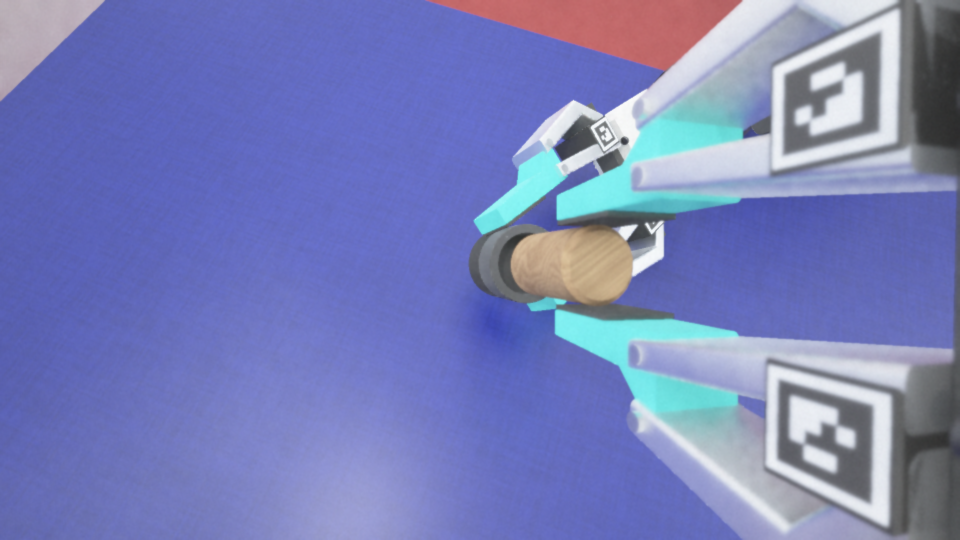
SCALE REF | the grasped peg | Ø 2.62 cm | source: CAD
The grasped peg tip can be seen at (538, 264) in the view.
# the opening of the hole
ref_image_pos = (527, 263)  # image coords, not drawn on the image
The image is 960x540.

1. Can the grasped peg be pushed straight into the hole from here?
Yes. It's lined up and straight, so guide it straight in.

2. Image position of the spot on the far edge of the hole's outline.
(556, 264)

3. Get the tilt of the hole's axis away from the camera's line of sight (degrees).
22

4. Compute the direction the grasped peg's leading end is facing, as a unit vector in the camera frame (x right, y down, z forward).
[-0.26, -0.01, 0.97]

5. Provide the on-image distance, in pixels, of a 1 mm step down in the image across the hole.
2.2

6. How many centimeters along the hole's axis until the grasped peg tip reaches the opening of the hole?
1.09 cm

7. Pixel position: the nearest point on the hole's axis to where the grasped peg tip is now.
(537, 263)

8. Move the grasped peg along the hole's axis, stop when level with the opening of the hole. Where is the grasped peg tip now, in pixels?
(528, 264)
